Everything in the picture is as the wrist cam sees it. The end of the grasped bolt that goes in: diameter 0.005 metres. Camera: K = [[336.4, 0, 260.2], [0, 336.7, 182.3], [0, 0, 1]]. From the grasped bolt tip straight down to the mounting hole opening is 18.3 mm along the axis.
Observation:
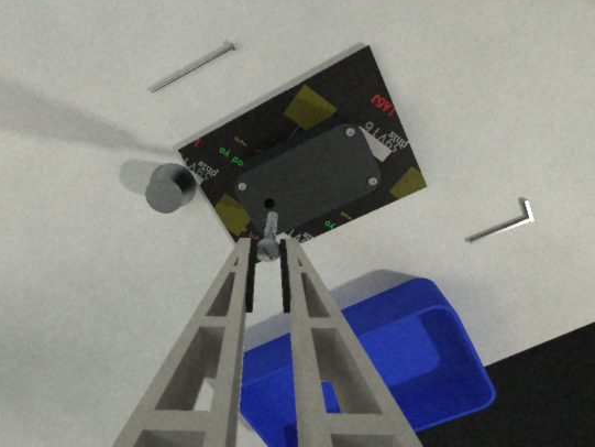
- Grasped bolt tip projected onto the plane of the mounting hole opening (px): (272, 201)
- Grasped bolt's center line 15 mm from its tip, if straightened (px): (272, 230)
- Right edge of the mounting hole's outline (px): (274, 203)
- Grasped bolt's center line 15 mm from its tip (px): (270, 234)
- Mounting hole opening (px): (269, 203)
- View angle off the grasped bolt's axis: 31 degrees

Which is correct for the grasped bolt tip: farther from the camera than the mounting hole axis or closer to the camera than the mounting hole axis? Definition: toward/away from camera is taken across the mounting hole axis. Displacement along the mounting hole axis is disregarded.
Closer

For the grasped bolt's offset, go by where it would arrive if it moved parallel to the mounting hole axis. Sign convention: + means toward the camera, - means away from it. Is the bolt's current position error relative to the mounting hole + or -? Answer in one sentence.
The error is +.

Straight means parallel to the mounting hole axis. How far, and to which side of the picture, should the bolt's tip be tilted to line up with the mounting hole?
3° to the left

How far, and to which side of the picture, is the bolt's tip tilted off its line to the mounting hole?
3° to the right

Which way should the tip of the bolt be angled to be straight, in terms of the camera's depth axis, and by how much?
Away from the camera, 6°

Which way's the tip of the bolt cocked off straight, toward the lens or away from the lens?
Toward
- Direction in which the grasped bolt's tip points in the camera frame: [0.10, -0.42, 0.90]
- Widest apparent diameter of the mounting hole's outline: 11 px
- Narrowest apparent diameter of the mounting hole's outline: 10 px
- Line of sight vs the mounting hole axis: 22 degrees
